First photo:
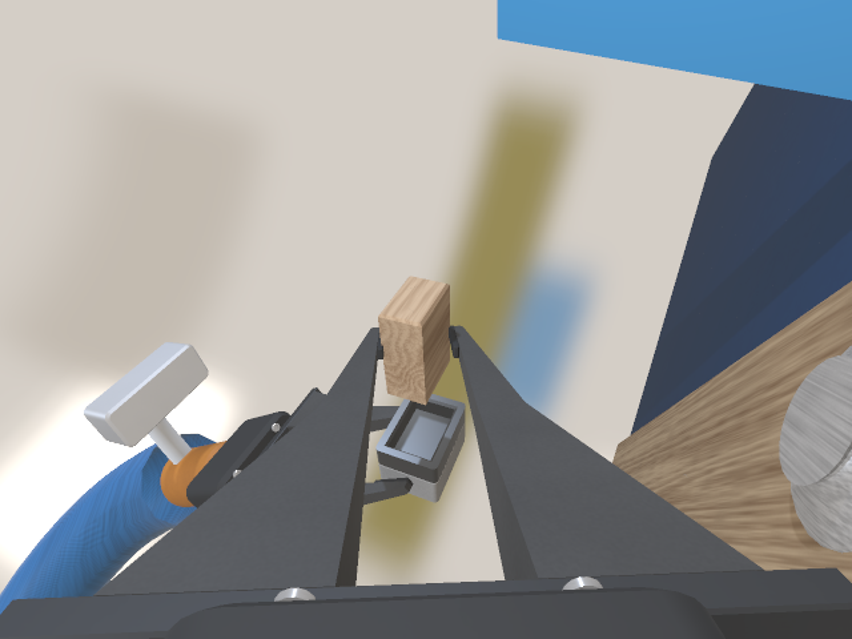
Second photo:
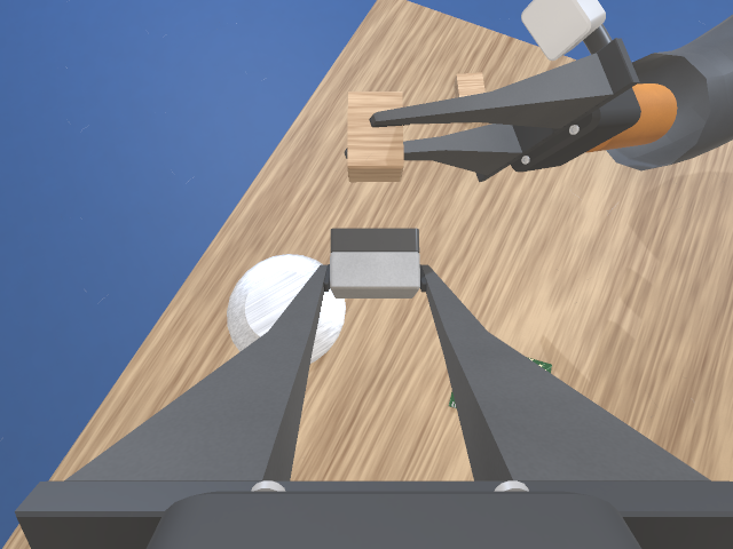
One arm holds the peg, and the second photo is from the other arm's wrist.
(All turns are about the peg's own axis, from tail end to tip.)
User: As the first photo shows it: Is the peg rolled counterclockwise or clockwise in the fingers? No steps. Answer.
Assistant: Clockwise
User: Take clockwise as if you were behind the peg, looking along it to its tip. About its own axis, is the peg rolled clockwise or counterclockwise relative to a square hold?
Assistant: Clockwise
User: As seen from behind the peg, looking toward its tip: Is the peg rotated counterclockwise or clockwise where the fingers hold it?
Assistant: Clockwise
